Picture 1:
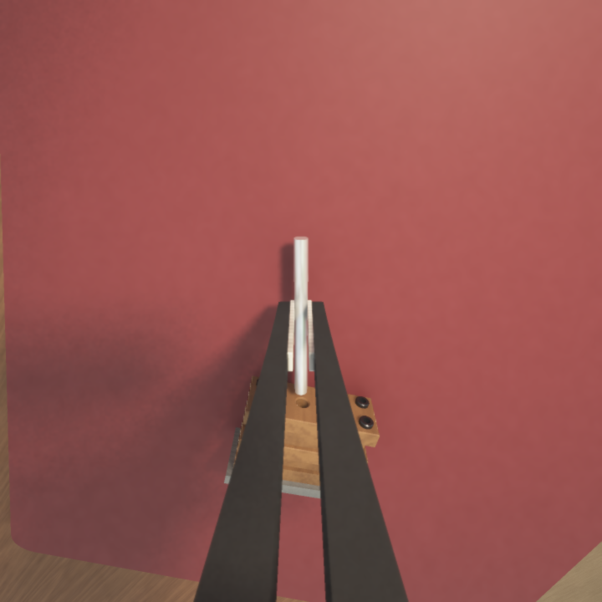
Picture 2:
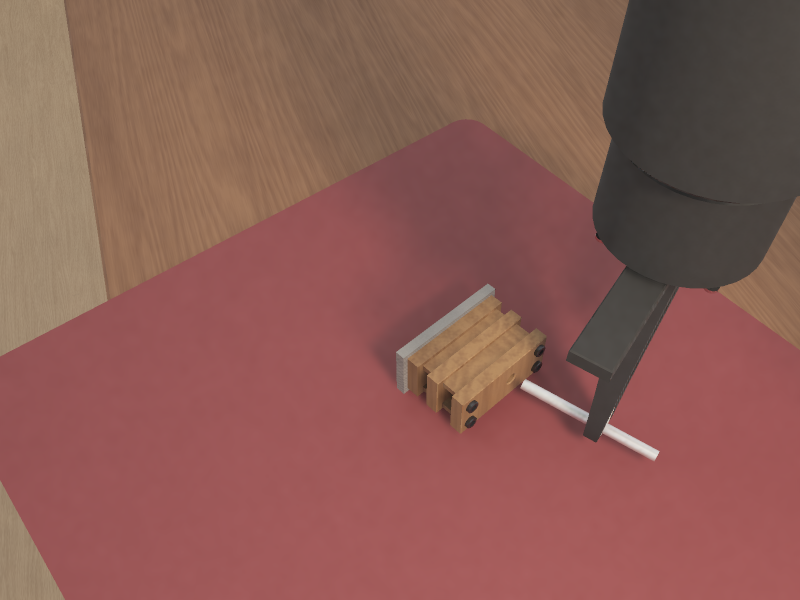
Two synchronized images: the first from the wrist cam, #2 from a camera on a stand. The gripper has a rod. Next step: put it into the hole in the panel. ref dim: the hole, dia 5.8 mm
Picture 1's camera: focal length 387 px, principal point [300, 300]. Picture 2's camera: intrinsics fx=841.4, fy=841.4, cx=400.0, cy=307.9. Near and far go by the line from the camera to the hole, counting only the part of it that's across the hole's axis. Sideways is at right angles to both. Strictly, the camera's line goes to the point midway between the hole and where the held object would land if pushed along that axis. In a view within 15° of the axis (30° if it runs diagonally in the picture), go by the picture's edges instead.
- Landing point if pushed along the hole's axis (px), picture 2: [514, 376]
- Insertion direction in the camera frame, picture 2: [-0.68, -0.55, 0.48]
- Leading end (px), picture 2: [523, 383]
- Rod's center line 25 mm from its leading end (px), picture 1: [300, 340]
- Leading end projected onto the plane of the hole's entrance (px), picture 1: [298, 401]
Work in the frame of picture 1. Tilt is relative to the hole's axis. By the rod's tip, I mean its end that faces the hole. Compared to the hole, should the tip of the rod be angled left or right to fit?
Left.
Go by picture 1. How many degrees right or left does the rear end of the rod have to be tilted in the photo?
13° right.
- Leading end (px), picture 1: [300, 391]
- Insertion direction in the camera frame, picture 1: [-0.23, 0.87, 0.44]
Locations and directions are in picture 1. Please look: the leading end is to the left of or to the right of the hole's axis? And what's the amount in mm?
2 mm left
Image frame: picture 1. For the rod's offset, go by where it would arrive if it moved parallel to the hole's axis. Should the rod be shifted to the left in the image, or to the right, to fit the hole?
It should be shifted to the right.
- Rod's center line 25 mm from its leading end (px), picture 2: [570, 409]
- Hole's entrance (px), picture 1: [302, 402]
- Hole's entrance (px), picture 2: [511, 378]
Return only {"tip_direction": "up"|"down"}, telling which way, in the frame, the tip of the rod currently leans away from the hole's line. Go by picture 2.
{"tip_direction": "down"}
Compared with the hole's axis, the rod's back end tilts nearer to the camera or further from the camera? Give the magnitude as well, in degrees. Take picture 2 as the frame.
9° further
